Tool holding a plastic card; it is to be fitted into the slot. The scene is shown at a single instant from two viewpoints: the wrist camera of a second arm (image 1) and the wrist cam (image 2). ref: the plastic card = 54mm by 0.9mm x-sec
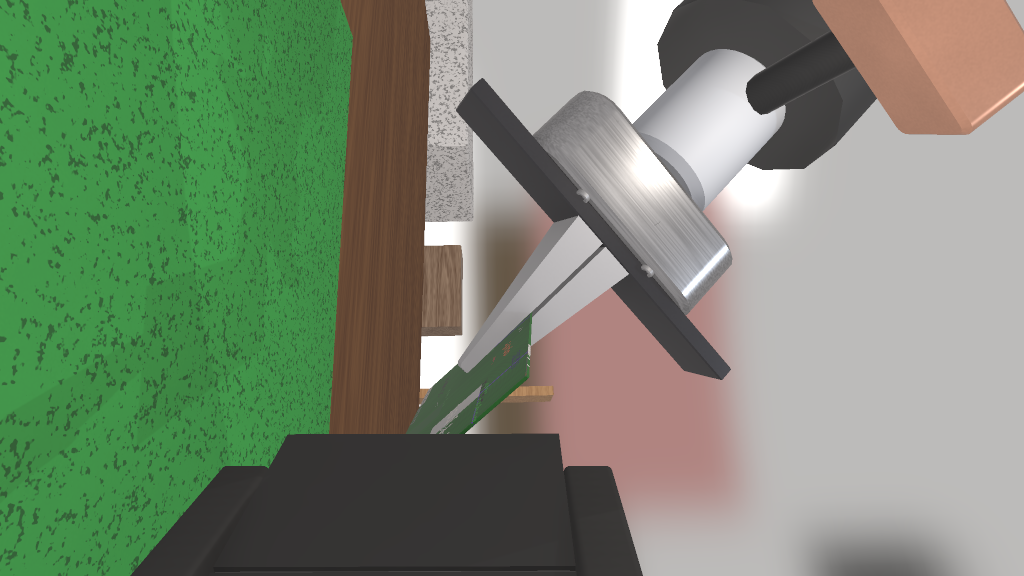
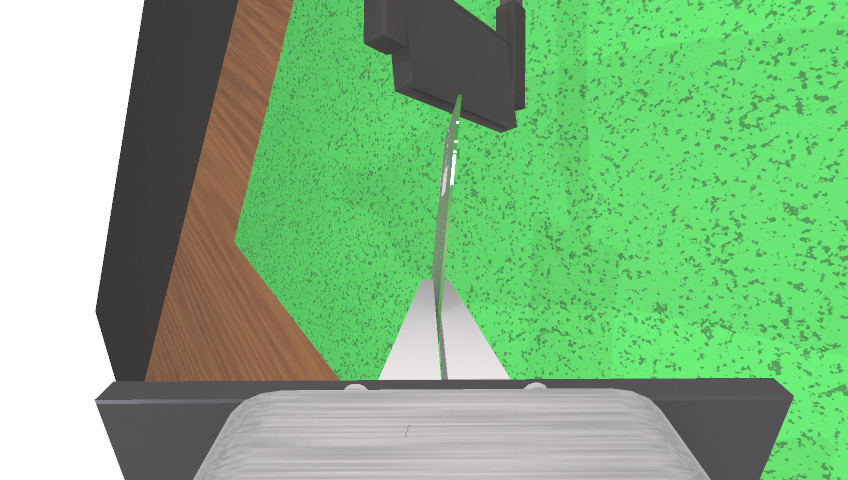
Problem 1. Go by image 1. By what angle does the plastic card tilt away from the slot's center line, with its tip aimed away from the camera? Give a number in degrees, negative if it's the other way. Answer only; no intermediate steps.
-12

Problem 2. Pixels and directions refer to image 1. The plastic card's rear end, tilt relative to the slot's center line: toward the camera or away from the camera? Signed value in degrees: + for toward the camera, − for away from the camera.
-12

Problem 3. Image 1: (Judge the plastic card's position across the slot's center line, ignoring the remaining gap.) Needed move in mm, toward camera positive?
2.7 mm

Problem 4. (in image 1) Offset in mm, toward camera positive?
-2.7 mm

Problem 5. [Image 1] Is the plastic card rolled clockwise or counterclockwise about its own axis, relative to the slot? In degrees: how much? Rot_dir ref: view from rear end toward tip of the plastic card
Clockwise, 43°

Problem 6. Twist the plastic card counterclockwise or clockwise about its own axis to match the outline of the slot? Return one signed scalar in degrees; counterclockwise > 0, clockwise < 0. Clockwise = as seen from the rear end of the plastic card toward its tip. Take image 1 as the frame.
+43

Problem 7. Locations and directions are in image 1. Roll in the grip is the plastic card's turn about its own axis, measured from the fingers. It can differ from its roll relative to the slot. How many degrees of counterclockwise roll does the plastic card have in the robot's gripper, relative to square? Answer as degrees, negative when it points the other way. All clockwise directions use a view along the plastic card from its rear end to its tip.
-1

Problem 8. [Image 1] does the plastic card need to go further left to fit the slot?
yes

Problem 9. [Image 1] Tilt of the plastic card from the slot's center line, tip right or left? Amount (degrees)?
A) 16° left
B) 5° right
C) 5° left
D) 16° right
C
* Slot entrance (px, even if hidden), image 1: [424, 447]
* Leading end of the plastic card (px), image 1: [442, 450]
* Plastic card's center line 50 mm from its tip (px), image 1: [468, 377]
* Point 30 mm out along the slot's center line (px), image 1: [439, 376]
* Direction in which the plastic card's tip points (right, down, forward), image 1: [-0.05, 0.19, -0.98]
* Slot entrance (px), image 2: [464, 111]
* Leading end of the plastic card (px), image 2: [451, 121]
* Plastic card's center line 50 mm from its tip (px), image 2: [437, 265]
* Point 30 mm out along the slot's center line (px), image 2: [474, 196]
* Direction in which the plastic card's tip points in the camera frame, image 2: [0.09, -1.00, 0.00]
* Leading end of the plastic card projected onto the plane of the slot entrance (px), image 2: [450, 112]
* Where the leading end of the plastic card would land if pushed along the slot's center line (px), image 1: [441, 459]
